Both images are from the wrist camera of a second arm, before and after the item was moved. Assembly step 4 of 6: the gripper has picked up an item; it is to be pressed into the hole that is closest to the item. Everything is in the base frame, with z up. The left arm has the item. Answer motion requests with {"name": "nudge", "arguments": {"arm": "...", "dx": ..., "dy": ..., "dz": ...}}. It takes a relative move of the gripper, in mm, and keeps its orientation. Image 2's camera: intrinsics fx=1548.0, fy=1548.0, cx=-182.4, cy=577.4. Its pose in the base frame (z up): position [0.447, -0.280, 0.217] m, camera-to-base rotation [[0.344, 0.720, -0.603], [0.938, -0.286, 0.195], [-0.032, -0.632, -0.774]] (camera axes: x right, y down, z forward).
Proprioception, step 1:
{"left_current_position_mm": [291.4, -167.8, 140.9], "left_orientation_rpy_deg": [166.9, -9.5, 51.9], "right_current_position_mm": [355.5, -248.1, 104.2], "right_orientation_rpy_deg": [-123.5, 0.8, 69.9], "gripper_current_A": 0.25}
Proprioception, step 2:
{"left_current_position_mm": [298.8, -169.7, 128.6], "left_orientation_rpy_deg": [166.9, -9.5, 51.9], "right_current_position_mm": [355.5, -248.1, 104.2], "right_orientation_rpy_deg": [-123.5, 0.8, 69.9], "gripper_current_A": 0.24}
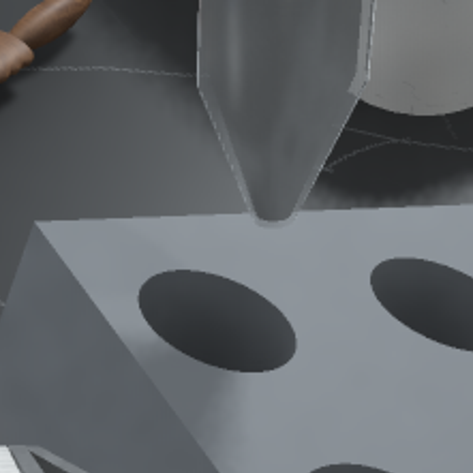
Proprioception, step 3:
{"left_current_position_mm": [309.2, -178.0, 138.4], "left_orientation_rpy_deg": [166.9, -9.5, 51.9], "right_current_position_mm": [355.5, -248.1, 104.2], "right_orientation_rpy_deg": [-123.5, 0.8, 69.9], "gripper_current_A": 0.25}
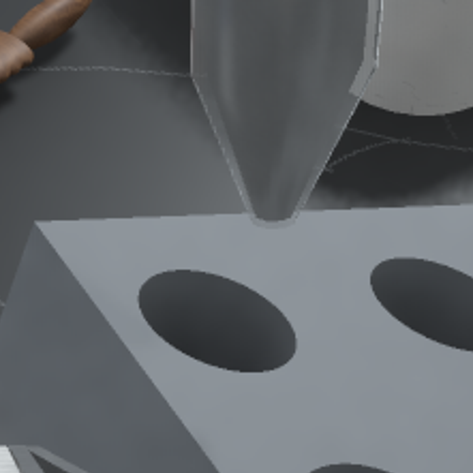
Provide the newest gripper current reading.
0.25 A
